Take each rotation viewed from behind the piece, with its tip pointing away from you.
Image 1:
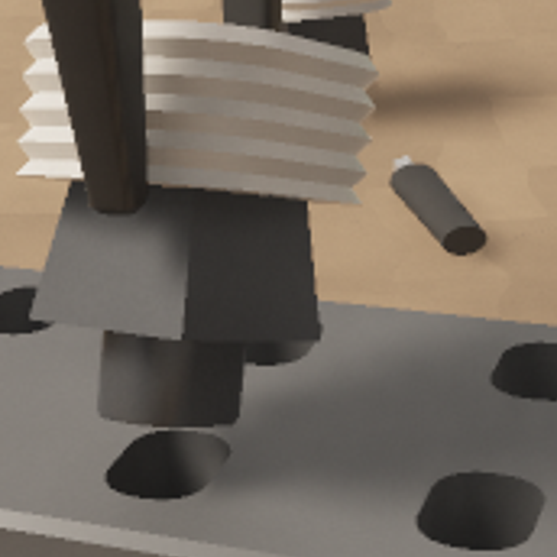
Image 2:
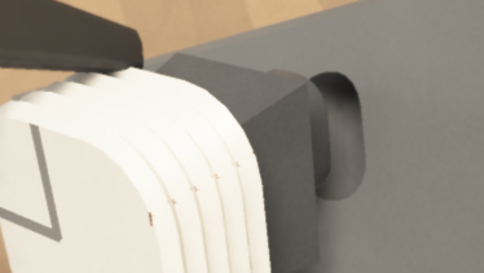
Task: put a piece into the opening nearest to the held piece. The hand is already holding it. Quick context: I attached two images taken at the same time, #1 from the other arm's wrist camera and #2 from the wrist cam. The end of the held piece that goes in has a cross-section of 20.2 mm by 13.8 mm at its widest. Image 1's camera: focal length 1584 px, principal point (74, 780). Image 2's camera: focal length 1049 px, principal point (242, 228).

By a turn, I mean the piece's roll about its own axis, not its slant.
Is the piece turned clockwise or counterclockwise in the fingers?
Clockwise

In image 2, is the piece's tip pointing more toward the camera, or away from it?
Away
